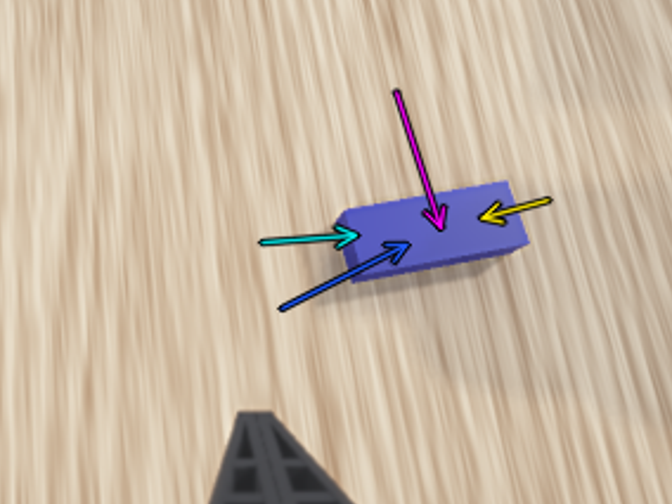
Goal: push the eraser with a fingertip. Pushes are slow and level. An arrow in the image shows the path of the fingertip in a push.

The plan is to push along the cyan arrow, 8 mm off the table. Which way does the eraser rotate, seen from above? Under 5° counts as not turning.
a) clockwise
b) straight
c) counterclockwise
b
